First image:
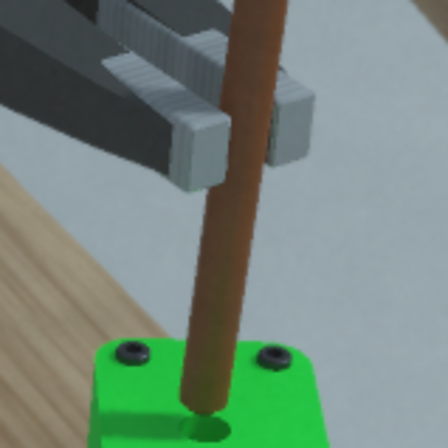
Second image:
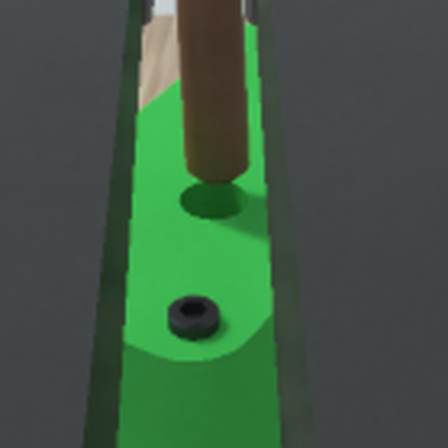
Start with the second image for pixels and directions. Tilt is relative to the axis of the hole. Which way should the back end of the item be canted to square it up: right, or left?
It should be canted right.
